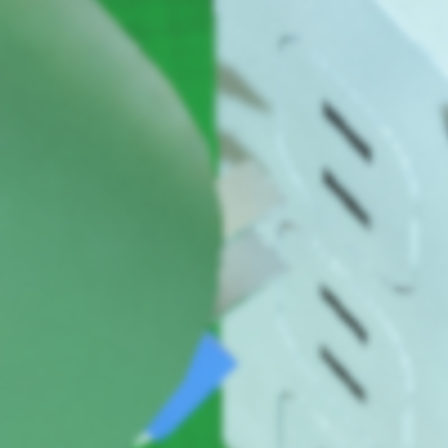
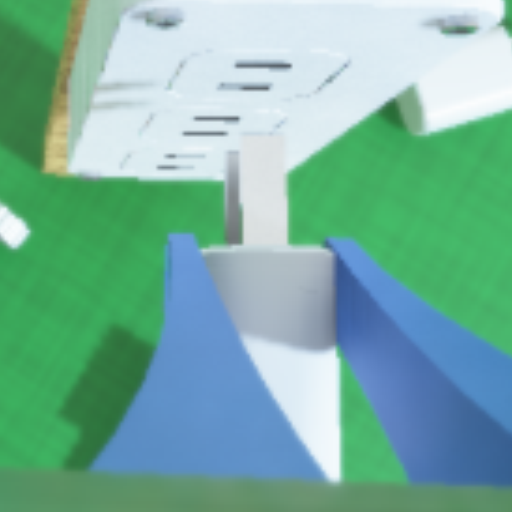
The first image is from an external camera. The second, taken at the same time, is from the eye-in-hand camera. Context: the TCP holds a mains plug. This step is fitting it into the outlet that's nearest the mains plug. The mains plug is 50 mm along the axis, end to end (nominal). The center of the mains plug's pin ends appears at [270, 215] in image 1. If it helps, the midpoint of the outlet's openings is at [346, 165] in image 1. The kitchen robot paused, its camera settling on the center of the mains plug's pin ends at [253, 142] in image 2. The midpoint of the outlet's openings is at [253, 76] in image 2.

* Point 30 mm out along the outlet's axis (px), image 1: [113, 315]
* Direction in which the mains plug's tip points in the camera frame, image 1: [0.78, -0.52, 0.36]
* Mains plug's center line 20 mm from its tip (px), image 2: [255, 278]
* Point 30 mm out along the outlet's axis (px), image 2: [254, 279]
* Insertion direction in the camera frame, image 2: [0.03, -0.99, 0.14]
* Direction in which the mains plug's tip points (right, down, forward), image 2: [0.01, -0.99, 0.14]
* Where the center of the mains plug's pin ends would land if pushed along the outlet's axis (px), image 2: [253, 77]
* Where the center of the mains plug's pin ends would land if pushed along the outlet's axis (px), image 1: [346, 166]
